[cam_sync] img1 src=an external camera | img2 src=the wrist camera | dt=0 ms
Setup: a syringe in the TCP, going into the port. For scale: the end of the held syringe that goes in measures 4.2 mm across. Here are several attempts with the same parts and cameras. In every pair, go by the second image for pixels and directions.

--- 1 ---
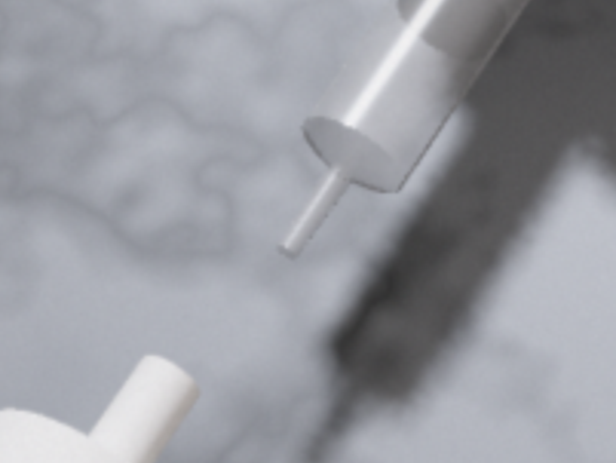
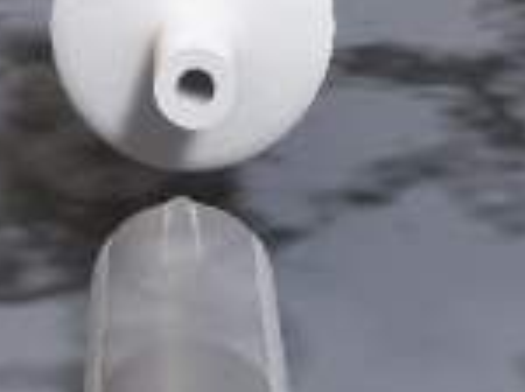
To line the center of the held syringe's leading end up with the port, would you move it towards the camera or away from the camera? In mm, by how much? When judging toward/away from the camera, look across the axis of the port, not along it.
3.8 mm towards
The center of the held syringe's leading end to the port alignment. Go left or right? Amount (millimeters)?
2.2 mm right
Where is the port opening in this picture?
x=195, y=88

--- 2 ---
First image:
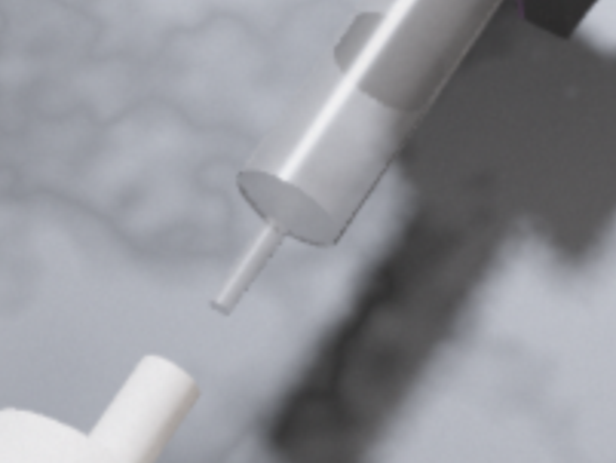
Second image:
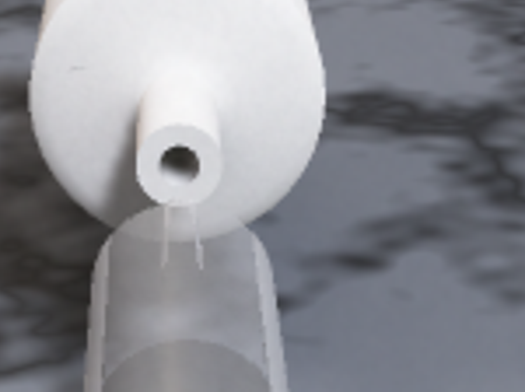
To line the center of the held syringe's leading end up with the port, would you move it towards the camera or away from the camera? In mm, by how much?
0.0 mm
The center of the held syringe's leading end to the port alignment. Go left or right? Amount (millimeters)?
0.0 mm
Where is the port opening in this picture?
x=179, y=166

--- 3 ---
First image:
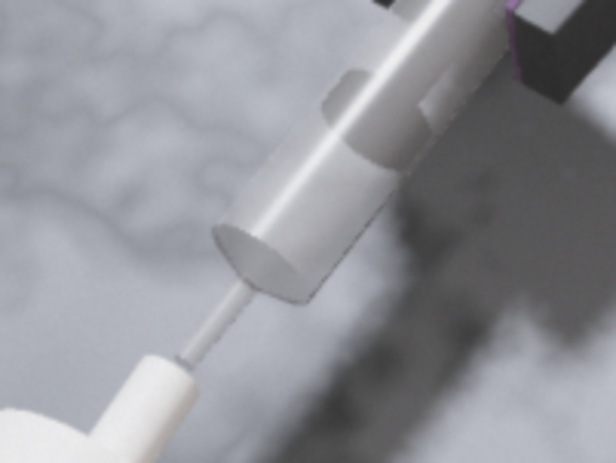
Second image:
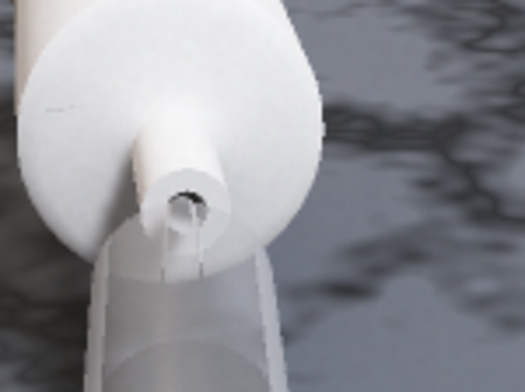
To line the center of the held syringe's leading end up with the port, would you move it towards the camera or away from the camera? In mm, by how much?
1.3 mm away
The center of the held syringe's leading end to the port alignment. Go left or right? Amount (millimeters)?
0.6 mm right
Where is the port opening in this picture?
x=186, y=212

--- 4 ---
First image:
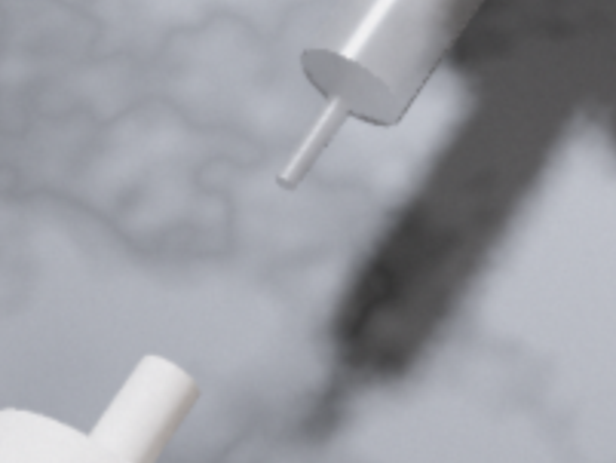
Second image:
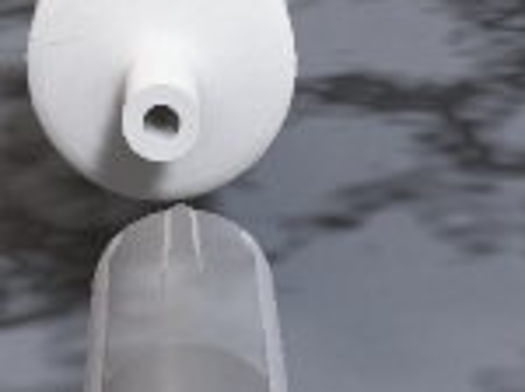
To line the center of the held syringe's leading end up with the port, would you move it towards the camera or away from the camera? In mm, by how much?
1.4 mm away
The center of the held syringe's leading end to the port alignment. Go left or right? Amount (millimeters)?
2.1 mm left
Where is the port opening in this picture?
x=161, y=123

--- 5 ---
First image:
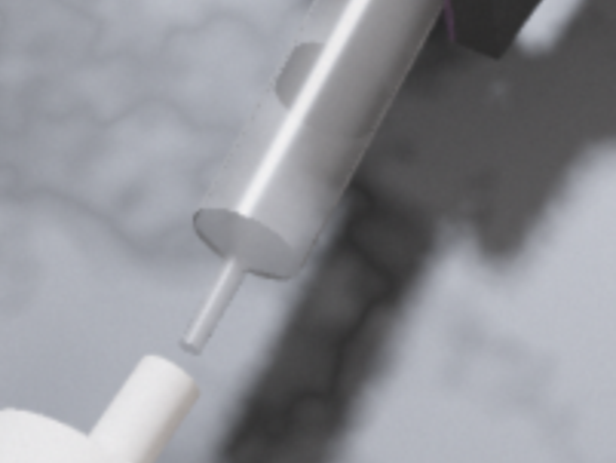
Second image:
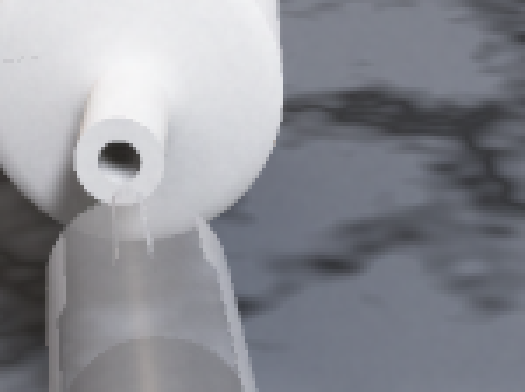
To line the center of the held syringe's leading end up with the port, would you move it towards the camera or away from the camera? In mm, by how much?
1.8 mm towards
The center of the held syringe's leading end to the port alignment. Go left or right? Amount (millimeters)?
1.4 mm left
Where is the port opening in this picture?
x=119, y=162
